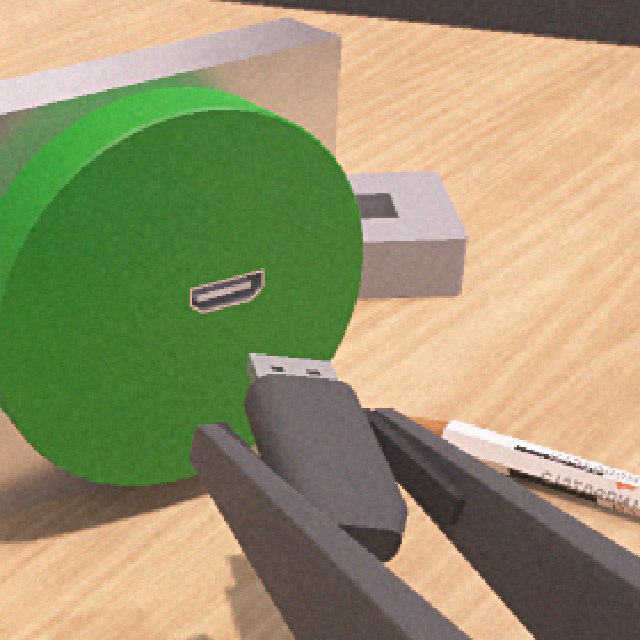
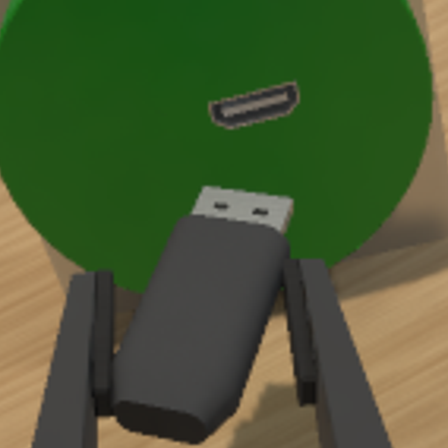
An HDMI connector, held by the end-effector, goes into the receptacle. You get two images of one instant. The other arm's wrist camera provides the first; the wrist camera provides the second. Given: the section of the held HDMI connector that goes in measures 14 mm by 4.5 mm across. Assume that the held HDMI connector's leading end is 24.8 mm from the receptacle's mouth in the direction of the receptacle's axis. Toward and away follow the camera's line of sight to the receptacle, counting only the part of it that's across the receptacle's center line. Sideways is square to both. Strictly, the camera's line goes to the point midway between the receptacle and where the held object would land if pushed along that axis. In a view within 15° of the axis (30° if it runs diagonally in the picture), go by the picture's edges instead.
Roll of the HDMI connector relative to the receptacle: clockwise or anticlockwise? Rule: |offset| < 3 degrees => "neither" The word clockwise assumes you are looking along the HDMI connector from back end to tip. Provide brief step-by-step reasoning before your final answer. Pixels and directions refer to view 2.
Across its tip, its midline runs from x=205, y=196 to x=293, y=208
Matched to the receptacle, that would run from x=207, y=203 to x=292, y=200
So it's rolled about 12° clockwise
So: clockwise

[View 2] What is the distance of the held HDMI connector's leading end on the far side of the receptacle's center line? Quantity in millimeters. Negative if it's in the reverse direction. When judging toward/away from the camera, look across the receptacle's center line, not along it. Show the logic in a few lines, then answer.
View 2: tip at x=248, y=202, receptacle at x=255, y=107
View 1: tip at x=286, y=367, receptacle at x=226, y=293
Let g be the gap along the axis, d the offset away from view 2's camera, and s the offset to the right in view 2
s ≈ -2.7 mm
In view 2 it looks 14.2 mm out along the axis: 0.46 g + 0.89 d + 0.01 s = 14.2
In view 1 it looks 4.0 mm across the axis (down is positive): 0.8 d - 0.6 s = 4.0
Solving: g = 25.2 mm, d = 3.0 mm
So: 3.0

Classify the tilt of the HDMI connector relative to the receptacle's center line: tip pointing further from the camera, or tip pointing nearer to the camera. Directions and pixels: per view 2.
nearer

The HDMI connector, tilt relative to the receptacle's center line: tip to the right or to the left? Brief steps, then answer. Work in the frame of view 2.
Tip at x=248, y=202
30 mm back along its center line: x=191, y=343
If it were straight, that would be at x=260, y=322
The difference has a component of 71.6 px to the left
At about 7.37 px/mm, that's 71.6 / 7.37 = 9.7 mm
Its back end leans asin(9.7 / 30) = 19° that way, so its tip points to the right
So: right
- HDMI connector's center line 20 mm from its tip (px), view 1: x=314, y=439
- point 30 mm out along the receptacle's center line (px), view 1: x=320, y=362
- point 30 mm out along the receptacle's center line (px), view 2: x=266, y=201
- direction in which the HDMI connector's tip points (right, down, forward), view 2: [0.31, -0.71, 0.63]
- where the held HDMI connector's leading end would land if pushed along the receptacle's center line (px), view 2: x=241, y=125
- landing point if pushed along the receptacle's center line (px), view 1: x=212, y=309
